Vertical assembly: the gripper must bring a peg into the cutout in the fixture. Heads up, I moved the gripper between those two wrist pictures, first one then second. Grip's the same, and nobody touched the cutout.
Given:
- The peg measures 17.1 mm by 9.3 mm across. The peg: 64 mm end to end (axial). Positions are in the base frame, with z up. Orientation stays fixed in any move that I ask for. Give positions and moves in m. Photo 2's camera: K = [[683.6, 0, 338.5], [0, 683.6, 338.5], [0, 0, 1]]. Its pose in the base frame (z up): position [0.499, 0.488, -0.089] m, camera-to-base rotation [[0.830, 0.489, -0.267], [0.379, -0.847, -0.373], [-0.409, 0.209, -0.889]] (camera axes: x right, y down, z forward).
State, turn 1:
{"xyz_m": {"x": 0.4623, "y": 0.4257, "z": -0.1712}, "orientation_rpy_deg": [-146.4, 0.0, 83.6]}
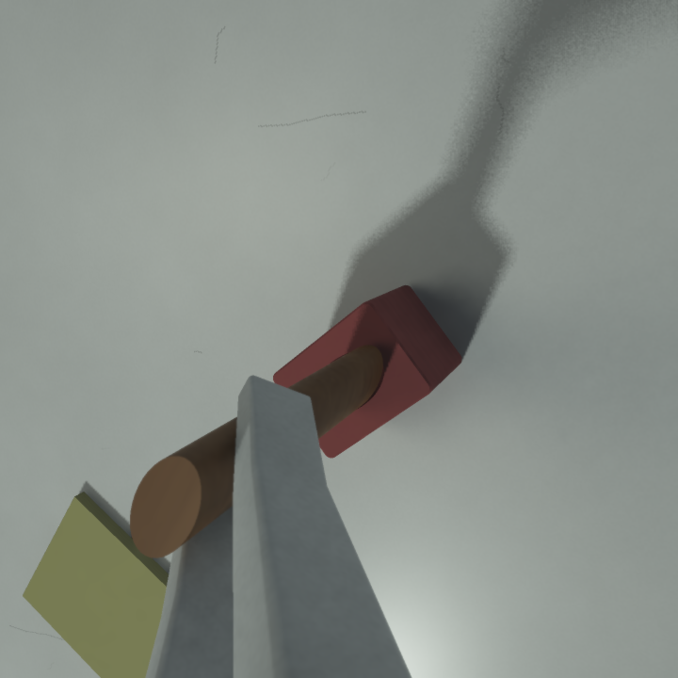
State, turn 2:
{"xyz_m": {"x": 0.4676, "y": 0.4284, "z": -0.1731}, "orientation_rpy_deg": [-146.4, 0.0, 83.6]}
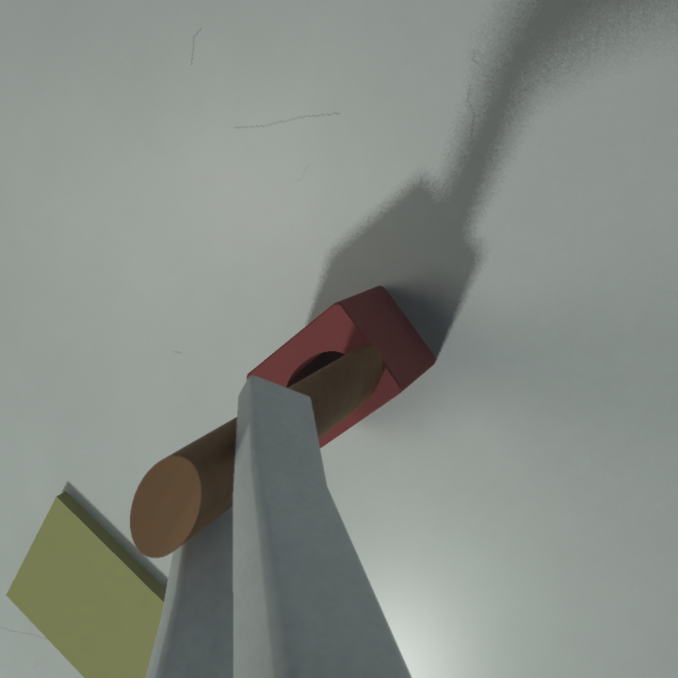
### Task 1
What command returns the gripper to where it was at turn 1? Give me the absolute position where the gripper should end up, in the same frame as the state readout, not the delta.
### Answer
{"x": 0.4623, "y": 0.4257, "z": -0.1712}

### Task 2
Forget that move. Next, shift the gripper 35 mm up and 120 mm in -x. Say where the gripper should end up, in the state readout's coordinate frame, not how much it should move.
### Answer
{"x": 0.3476, "y": 0.4284, "z": -0.1381}
